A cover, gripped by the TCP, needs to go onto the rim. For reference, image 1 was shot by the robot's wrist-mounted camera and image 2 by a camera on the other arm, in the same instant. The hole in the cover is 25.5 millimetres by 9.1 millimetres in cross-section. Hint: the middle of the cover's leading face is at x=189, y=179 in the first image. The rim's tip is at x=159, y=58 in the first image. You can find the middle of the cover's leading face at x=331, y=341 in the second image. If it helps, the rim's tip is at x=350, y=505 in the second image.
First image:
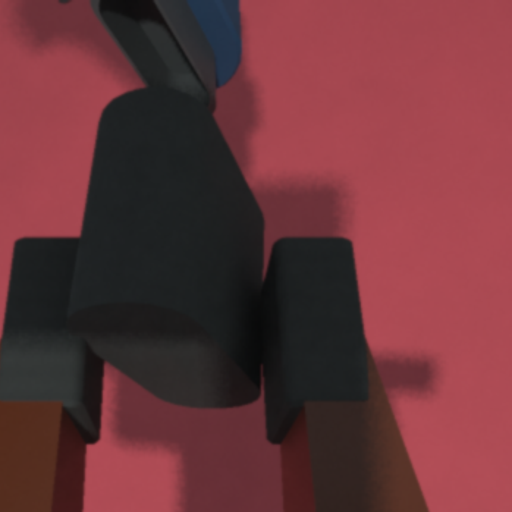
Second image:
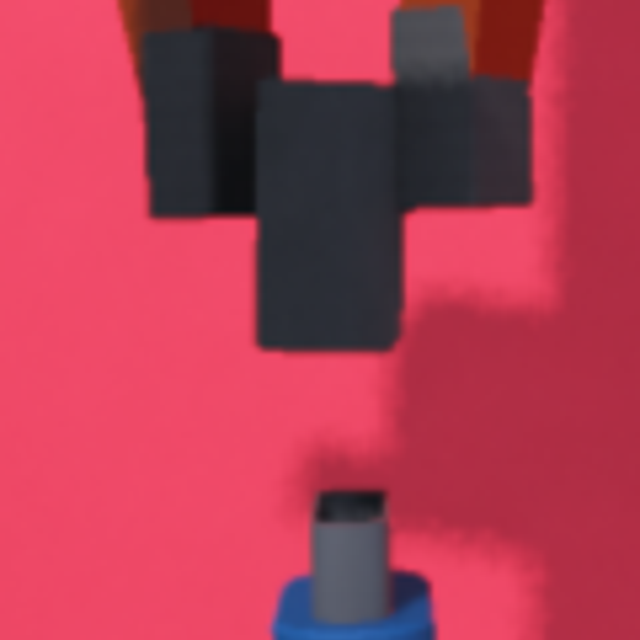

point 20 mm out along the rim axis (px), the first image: x=156, y=189
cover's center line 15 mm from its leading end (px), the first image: x=180, y=289
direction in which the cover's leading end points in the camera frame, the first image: [0.07, -0.92, 0.39]
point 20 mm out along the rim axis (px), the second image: x=342, y=292
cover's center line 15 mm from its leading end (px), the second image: x=335, y=184
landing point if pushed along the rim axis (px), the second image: x=337, y=497
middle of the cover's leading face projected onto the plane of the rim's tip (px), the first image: x=189, y=86
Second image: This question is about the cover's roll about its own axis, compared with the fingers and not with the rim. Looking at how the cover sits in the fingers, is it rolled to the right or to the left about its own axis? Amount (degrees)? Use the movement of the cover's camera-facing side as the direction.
24° right
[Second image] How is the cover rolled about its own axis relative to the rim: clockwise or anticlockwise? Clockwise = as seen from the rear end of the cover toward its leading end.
clockwise
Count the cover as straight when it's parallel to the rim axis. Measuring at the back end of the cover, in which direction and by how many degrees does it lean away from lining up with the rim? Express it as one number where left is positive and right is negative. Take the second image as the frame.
-4°
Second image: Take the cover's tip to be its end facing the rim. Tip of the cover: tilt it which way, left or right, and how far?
4° to the right
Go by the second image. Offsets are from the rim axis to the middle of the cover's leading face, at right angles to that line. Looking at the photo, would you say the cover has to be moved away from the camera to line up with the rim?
No
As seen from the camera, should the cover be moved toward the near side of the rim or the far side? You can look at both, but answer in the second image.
near
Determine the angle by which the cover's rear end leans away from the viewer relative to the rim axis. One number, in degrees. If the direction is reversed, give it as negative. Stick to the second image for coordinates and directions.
-1
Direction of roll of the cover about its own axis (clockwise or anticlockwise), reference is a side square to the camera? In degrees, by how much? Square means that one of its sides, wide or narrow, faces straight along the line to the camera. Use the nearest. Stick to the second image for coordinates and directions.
5° clockwise
